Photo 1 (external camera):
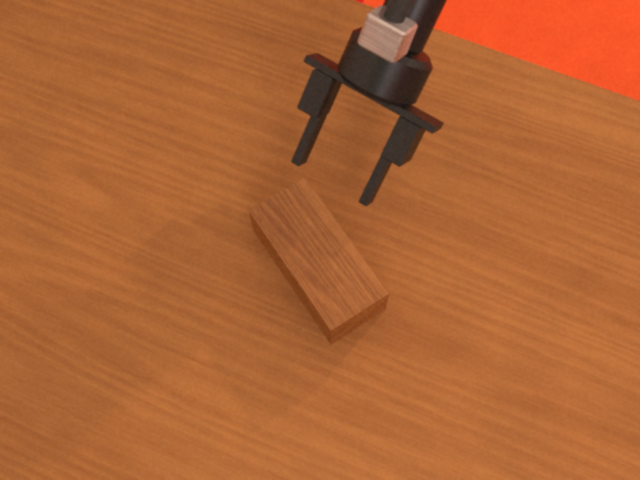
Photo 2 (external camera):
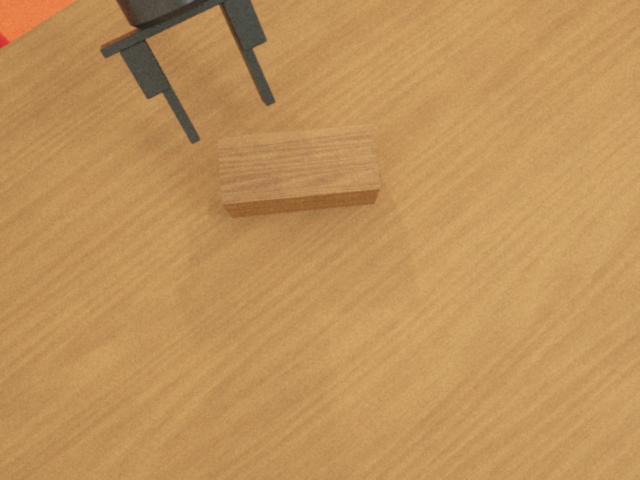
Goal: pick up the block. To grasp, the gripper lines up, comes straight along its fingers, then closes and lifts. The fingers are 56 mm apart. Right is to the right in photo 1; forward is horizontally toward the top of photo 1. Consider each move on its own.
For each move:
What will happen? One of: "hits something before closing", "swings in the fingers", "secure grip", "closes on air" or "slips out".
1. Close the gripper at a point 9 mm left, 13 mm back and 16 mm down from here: slips out
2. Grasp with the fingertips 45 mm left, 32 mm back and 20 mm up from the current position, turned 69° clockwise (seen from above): closes on air
